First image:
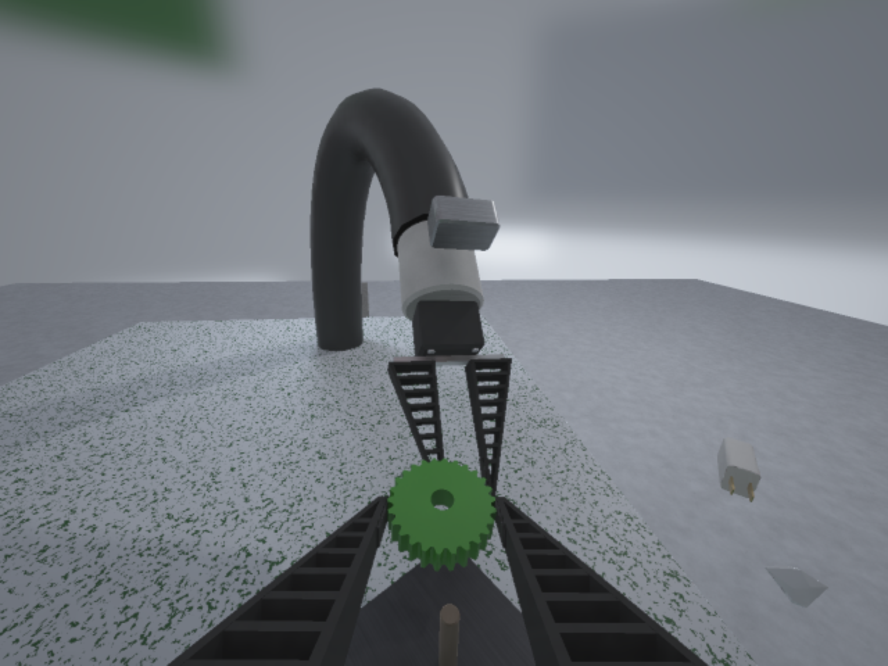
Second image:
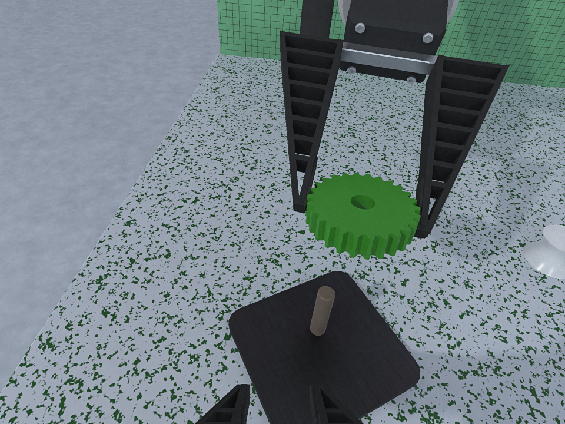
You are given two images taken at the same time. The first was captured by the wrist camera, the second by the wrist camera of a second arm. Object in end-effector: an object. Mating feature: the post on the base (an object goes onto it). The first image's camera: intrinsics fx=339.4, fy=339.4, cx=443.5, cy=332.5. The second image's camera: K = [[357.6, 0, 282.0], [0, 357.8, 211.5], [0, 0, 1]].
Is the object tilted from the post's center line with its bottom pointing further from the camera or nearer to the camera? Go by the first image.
Further
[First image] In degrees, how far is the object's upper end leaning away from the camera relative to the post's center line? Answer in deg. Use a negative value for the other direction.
-5
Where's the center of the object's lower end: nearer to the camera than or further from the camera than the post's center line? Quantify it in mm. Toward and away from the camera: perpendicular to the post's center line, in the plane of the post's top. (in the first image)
3.3 mm further
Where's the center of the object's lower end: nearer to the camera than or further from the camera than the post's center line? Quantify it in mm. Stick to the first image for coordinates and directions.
3.3 mm further
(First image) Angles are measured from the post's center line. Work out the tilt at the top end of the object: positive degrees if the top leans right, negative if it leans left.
+3°
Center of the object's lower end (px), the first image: [440, 515]
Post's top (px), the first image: [449, 614]
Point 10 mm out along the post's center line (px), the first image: [450, 600]
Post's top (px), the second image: [326, 292]
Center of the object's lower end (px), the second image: [358, 221]
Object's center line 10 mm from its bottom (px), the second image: [362, 202]
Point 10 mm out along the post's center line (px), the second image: [329, 281]
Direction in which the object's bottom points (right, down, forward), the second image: [-0.03, 0.79, 0.61]
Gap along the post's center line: 61.1 mm
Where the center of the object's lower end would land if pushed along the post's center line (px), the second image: [336, 300]
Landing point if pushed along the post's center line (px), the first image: [438, 606]
